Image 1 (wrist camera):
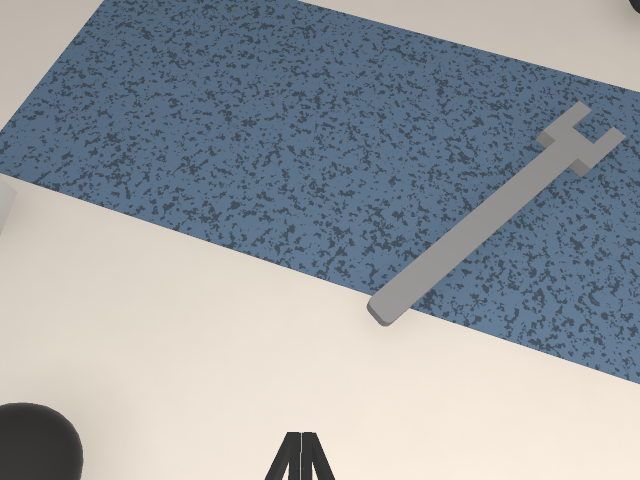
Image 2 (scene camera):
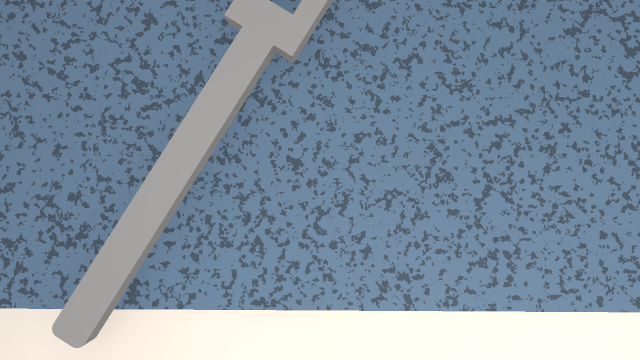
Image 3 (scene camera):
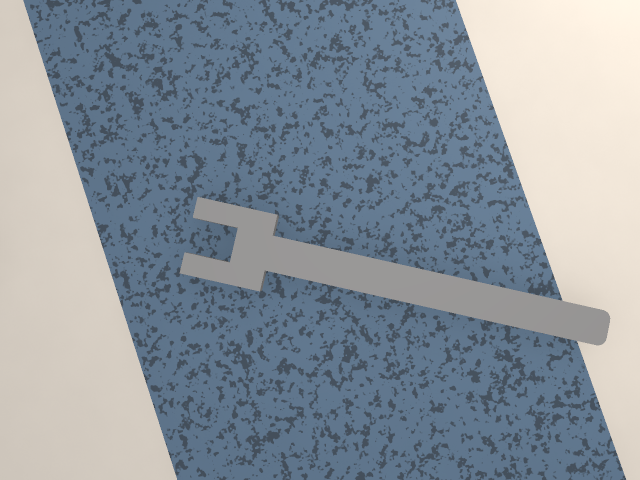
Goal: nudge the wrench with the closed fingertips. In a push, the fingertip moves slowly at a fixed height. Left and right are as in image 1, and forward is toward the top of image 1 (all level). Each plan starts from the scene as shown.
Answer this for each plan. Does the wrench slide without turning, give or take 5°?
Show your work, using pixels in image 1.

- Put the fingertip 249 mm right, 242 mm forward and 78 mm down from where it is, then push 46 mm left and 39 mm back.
Center of mass: [509, 199]
Path: [610, 112] to [565, 150]
The line of the push goes through the center of mass.
That leaves almost no lever to turn it.
Answer: Yes

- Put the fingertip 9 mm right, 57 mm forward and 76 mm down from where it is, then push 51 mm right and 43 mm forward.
Center of mass: [509, 199]
Path: [317, 336] to [393, 272]
Looking along the push, its line passes 13 mm left of the center of mass.
The fingertip meets that side 58° from head-on, so it slides along it, and the force ends up near the center of mass.
Answer: Yes
